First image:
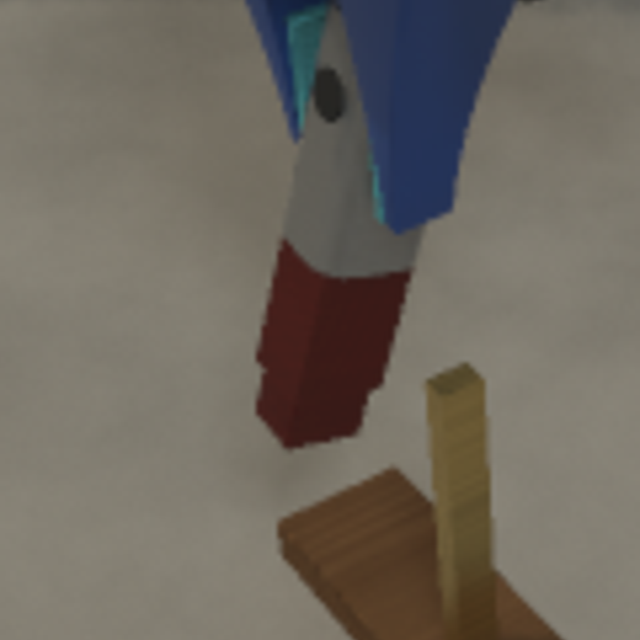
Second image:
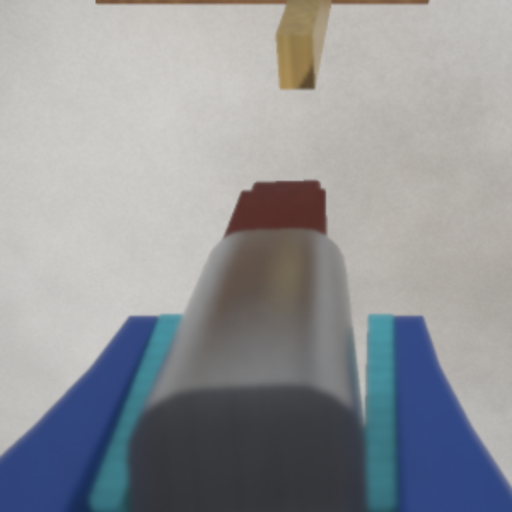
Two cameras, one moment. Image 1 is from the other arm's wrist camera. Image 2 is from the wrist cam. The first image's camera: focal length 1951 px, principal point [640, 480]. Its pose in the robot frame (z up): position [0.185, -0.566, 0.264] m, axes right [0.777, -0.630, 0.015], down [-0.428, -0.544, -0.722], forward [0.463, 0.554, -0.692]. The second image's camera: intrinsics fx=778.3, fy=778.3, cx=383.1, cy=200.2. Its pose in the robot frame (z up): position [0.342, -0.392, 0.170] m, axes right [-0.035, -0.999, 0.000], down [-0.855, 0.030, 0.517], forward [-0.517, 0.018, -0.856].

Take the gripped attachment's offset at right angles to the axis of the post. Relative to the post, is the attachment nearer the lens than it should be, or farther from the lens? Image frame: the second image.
Farther

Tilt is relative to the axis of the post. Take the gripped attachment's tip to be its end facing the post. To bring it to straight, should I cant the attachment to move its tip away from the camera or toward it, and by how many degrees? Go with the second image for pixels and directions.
Tip toward the camera, 17°

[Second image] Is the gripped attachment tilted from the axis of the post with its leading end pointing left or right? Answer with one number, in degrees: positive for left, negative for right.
0

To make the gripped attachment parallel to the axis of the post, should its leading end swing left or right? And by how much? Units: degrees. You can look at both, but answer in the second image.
0°

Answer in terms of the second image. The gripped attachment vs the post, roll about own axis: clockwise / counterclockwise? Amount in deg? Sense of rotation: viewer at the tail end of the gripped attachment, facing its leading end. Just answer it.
0°

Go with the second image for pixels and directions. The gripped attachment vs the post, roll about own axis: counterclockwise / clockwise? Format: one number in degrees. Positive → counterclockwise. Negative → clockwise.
0

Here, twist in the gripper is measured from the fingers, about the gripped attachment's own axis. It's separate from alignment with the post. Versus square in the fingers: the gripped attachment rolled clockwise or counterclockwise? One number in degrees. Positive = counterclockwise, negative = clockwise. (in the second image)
+1

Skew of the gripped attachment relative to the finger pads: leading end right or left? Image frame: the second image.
Left

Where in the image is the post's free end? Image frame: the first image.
[454, 379]

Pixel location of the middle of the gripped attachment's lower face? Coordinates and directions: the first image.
[306, 423]

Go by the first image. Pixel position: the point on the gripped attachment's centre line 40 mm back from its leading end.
[363, 188]

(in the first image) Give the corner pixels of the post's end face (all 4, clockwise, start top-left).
[424, 380], [466, 361], [484, 378], [441, 398]

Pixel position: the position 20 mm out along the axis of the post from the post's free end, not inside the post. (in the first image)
[447, 273]

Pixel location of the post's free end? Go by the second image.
[295, 62]

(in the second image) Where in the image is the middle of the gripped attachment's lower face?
[288, 222]

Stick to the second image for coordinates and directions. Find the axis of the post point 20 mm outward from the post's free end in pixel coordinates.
[278, 128]

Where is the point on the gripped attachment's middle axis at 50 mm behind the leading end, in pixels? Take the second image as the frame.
[266, 389]

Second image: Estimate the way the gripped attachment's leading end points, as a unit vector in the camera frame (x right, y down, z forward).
[-0.08, -0.26, 0.96]

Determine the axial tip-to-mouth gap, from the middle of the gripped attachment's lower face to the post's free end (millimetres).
2.2 mm

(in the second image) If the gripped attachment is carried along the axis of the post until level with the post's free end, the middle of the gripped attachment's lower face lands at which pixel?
[289, 214]

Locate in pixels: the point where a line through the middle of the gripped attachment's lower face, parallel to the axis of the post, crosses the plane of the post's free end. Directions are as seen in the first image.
[308, 434]

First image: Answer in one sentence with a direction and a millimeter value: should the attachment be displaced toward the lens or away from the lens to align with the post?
It should be displaced 9.1 mm away from the lens.

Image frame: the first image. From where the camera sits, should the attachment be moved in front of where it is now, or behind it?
behind
